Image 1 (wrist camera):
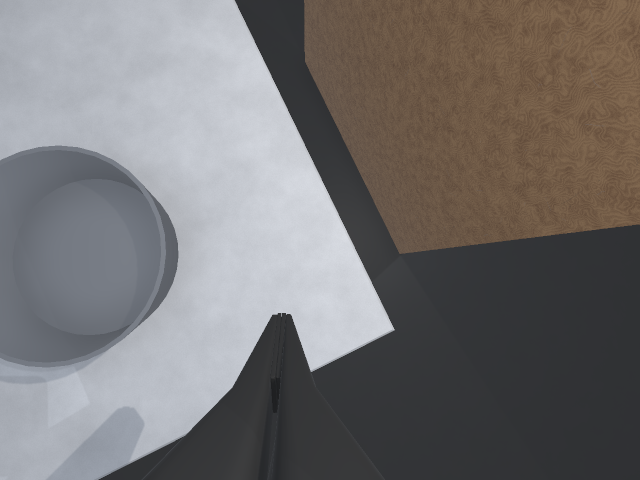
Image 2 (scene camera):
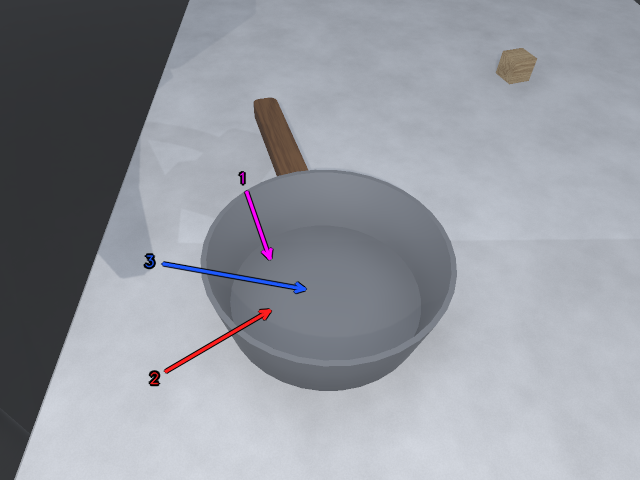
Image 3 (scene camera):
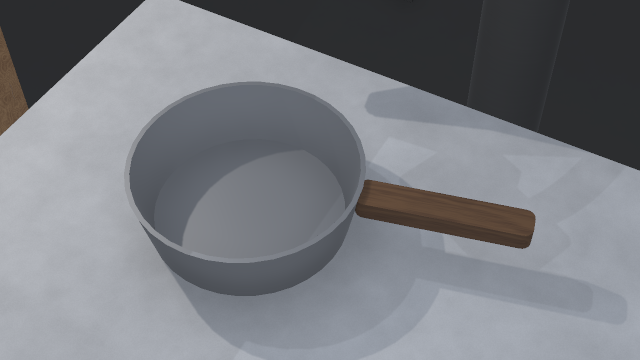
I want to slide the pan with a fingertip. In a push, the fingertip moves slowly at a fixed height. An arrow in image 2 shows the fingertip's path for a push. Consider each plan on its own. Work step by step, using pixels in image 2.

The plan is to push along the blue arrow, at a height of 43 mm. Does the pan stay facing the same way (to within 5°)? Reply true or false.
Center of mass: (324, 274)
Path: (163, 263) to (304, 289)
Looking along the push, its line passes 33 mm right of the center of mass.
Pushing on the right turns it counterclockwise.
Answer: false

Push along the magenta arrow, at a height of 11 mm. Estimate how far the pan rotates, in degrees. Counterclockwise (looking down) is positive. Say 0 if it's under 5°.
Center of mass: (324, 274)
Path: (246, 192) to (269, 258)
Looking along the push, its line passes 32 mm right of the center of mass.
Pushing on the right turns it counterclockwise.
Answer: 12
